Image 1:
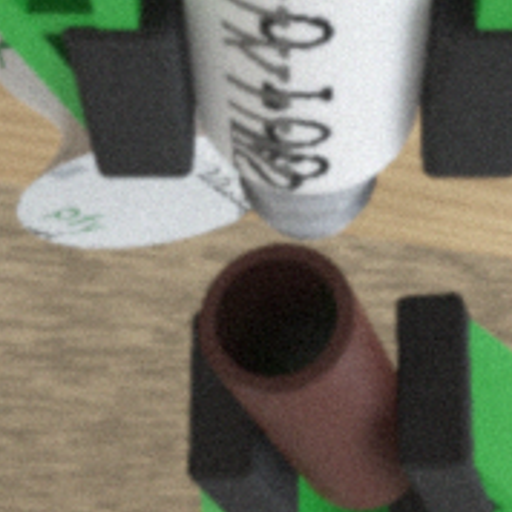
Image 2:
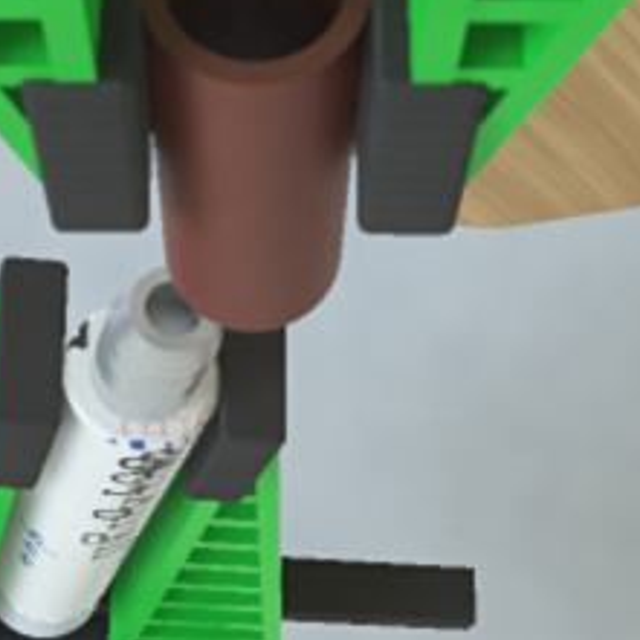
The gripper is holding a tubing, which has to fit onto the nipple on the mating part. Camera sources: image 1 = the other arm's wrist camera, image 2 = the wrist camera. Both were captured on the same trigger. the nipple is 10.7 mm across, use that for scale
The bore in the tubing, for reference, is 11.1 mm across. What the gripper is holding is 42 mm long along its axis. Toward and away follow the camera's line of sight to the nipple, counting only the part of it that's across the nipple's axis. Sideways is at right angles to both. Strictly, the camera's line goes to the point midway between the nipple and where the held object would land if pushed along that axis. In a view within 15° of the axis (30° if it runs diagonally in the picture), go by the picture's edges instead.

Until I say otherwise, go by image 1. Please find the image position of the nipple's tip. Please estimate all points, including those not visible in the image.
x=307, y=191
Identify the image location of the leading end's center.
x=275, y=317
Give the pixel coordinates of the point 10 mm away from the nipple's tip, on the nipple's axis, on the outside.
x=307, y=238
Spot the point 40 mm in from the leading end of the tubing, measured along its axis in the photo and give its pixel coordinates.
x=358, y=439
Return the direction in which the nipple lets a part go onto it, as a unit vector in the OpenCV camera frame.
[0.00, -0.42, -0.91]
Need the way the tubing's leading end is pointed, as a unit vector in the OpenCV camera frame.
[-0.20, -0.41, -0.89]
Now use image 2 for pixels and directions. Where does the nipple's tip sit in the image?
x=173, y=308
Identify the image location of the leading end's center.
x=253, y=249
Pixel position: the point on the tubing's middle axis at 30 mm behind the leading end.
x=254, y=74
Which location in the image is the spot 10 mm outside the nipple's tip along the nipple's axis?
x=193, y=267
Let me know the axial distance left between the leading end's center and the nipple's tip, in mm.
21.5 mm
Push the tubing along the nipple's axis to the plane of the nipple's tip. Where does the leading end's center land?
x=203, y=341
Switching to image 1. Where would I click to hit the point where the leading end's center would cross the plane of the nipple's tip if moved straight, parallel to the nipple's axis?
x=271, y=225
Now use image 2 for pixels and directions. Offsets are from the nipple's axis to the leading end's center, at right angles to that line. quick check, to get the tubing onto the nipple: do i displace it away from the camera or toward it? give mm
away from the camera, 1.5 mm
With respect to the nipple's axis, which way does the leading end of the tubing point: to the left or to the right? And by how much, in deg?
right, 11 degrees
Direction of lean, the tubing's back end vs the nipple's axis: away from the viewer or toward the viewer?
toward
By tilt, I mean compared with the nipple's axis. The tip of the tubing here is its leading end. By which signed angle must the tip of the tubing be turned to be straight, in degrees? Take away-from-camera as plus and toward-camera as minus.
-5°
